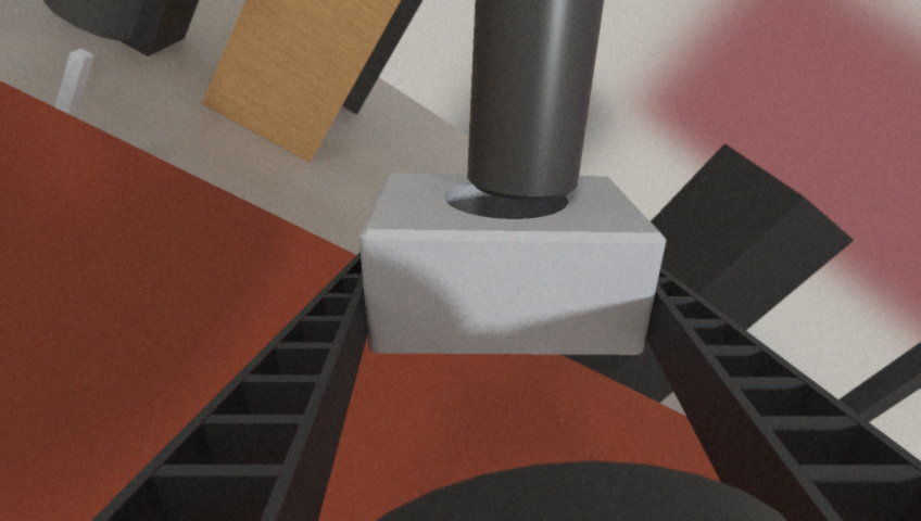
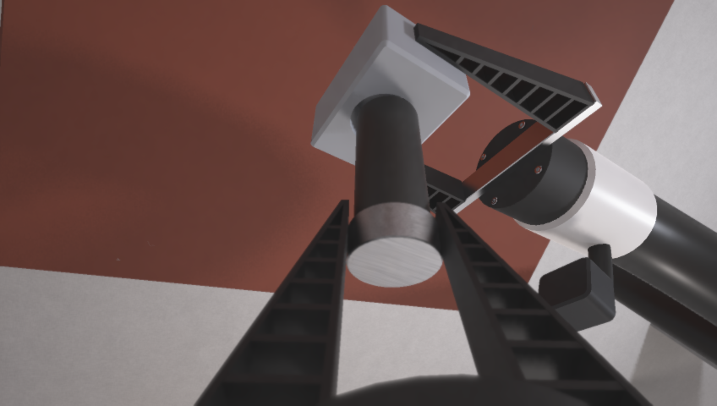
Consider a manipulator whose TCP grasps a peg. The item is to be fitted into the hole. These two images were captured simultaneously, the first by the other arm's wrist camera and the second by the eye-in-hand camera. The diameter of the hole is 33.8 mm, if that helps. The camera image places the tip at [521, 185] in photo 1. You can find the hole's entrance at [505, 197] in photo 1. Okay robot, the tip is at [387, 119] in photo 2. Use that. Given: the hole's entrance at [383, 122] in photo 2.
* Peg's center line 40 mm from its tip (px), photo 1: [536, 23]
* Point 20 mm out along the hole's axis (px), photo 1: [509, 122]
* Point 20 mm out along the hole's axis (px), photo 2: [384, 149]
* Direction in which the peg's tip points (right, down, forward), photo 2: [0.00, -0.77, 0.64]
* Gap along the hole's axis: 3.1 mm
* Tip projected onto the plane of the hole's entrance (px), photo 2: [387, 115]
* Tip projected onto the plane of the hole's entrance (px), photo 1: [520, 196]
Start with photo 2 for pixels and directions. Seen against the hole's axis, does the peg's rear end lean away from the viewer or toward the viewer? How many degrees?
Toward, 1°
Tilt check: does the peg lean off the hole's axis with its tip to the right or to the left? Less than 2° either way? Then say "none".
none
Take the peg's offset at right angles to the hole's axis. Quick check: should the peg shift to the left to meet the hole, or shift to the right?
It should shift to the left.
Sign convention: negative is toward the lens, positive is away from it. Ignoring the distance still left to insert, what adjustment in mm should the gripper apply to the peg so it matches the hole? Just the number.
3.9
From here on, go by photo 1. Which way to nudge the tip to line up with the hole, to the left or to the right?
Left
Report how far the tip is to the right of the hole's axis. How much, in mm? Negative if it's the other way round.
4.0
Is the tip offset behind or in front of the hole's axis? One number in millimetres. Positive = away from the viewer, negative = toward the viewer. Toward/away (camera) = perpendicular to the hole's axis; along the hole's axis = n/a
1.3
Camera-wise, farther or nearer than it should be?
Farther
